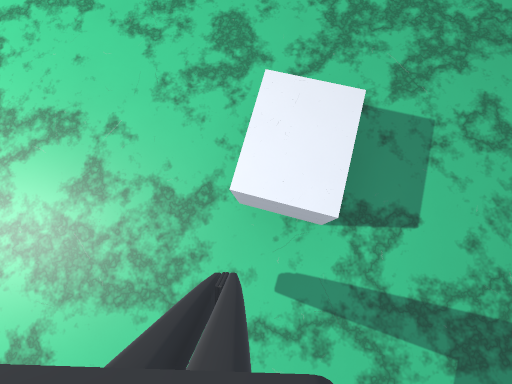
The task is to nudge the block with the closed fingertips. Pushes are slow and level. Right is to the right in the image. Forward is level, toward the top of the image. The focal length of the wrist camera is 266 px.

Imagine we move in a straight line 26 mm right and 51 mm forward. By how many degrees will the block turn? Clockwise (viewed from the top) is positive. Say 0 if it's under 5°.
0

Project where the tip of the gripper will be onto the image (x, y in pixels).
[274, 185]
